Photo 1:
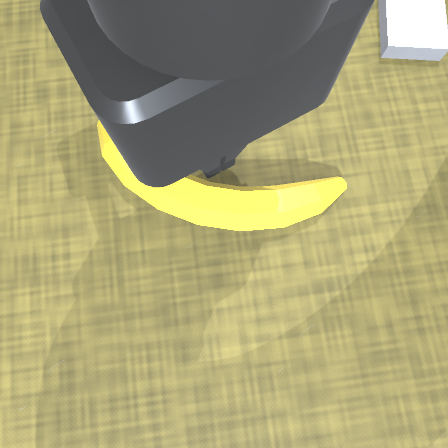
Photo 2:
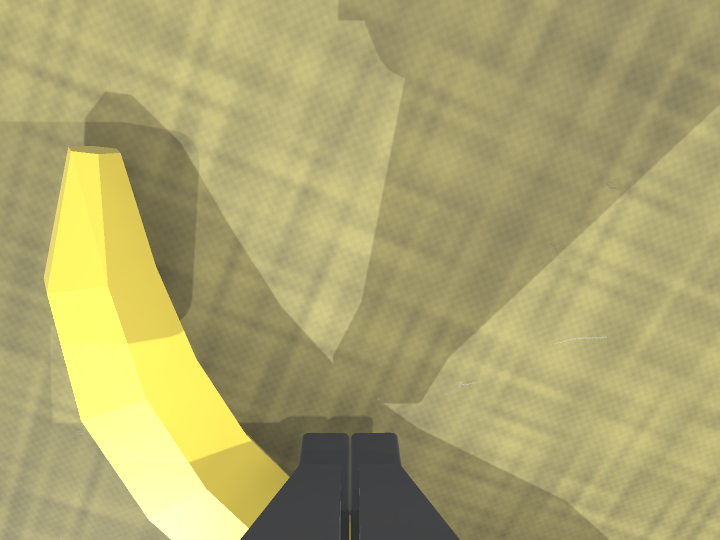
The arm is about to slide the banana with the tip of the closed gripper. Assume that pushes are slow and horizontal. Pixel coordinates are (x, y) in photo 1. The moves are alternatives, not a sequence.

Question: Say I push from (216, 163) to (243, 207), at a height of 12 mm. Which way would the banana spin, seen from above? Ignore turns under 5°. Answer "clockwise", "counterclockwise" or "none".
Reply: clockwise

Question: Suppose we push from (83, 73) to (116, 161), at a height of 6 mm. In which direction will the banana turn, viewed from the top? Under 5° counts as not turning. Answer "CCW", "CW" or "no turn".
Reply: CCW
